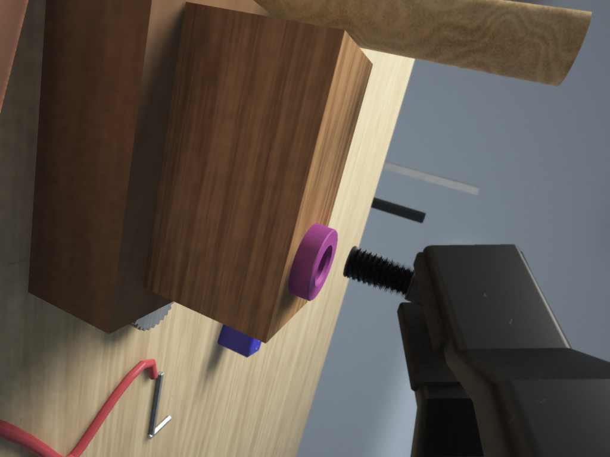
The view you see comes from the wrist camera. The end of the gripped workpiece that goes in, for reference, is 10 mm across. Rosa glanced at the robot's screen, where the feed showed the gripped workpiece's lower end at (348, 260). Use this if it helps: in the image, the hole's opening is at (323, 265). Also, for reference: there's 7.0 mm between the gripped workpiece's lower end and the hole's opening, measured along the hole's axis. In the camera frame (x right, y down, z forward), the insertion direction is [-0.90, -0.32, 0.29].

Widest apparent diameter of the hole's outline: 37 px
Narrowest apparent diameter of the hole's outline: 8 px
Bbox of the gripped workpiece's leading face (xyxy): [342, 245, 354, 276]
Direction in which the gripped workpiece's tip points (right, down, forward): [-0.90, -0.31, 0.29]
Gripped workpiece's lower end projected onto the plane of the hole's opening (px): (326, 252)
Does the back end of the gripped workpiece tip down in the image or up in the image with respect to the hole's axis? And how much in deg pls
0 degrees
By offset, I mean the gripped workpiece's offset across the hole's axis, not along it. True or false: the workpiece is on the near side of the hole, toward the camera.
True
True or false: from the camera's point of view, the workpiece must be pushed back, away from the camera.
True
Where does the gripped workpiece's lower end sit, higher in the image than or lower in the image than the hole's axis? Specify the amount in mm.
3.9 mm higher
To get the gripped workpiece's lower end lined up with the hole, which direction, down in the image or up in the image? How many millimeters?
3.9 mm down
